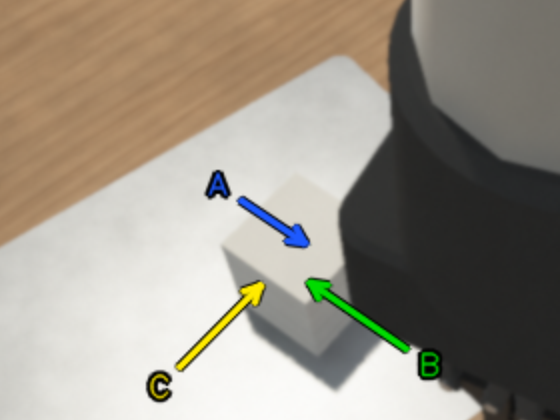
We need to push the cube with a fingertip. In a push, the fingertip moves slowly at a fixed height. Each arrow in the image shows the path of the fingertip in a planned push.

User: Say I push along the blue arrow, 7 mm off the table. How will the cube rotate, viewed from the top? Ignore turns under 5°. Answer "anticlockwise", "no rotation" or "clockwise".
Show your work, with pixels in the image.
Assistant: The push goes from [241, 200] to [305, 243].
In the image, it goes mostly right.
The center of mass is at [306, 264]. Projected to the push's height, it's at [311, 285].
The push's line passes above the center of mass.
Pushing right, above the center of mass, turns it clockwise.
Answer: clockwise
